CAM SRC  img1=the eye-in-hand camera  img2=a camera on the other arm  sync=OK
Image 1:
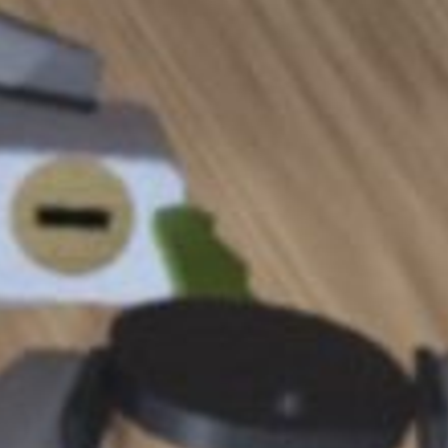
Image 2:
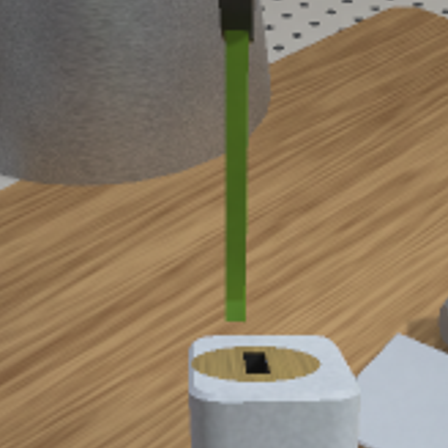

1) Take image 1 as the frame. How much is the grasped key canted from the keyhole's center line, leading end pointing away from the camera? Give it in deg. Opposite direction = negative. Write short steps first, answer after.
If it were straight, the grasped key would be seen about 18° from end-on
It's seen about 21° from end-on
Its rear end leans 21 - 18 = 3° farther from the camera, so its leading end points closer to the camera
=> -3

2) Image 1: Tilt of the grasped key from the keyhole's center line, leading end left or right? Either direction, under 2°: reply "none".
none

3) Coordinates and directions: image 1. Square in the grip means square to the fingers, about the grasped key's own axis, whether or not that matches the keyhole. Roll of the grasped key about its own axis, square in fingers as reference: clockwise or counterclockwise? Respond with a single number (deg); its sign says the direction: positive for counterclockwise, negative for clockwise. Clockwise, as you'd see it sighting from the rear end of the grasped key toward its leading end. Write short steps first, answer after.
Across its leading end, its midline runs from (174, 213) to (195, 216)
Square in the fingers, that would run from (174, 215) to (195, 214)
So it's rolled about 12° clockwise
=> -12

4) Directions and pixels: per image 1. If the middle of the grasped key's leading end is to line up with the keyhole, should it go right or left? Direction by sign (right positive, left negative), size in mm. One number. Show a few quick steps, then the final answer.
Leading end at (184, 214), keyhole at (72, 217)
Gap along the axis ≈ 1.9 mm
Pushed straight in, it lands at (183, 210)
Its miss has a component of 108.5 px right
Scale that way ≈ 8.49 px/mm
Offset = 108.5 / 8.49 = 12.8 mm
=> -12.8

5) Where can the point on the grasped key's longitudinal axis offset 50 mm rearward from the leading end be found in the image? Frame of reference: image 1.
(277, 414)

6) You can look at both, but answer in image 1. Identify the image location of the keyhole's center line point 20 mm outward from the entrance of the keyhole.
(80, 276)

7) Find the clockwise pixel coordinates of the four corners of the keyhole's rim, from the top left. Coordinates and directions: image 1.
(34, 204), (111, 209), (110, 230), (33, 226)

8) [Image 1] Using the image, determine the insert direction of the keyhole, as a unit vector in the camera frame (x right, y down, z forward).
[-0.19, -0.44, 0.88]

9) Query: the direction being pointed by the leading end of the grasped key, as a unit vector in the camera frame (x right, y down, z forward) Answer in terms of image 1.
[-0.22, -0.47, 0.86]

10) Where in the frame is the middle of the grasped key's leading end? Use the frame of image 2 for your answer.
(235, 320)

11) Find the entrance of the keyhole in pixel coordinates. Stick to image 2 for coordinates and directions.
(256, 363)

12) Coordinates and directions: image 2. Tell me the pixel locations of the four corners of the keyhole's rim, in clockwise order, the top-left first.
(242, 352), (264, 352), (270, 374), (246, 374)

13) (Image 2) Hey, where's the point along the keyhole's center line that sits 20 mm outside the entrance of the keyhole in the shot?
(254, 164)

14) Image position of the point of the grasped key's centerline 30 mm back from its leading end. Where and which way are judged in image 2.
(238, 33)

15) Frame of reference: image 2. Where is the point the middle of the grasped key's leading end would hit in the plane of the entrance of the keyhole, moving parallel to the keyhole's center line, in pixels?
(236, 335)
